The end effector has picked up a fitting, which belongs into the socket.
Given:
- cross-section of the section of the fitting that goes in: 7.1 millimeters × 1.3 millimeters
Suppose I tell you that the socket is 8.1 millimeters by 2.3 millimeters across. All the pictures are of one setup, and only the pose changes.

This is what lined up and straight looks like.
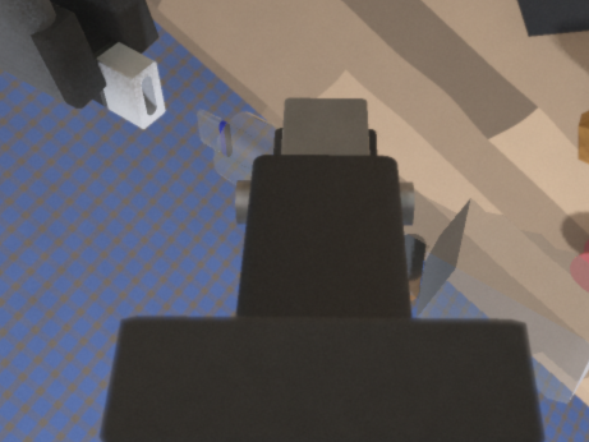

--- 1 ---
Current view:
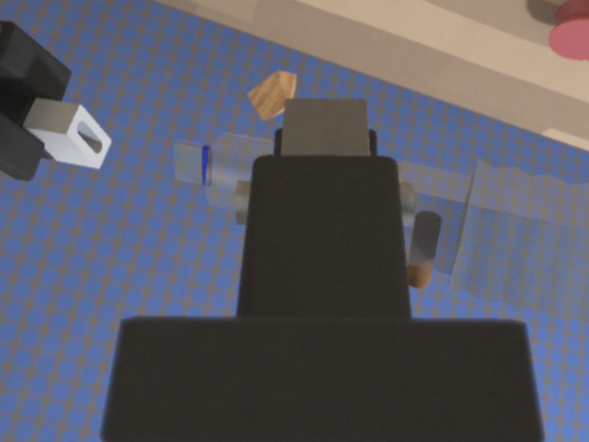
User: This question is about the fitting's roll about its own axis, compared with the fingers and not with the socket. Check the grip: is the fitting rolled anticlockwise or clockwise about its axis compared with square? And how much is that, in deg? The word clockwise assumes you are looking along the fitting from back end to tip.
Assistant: Clockwise, 14 deg
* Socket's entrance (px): [89, 137]
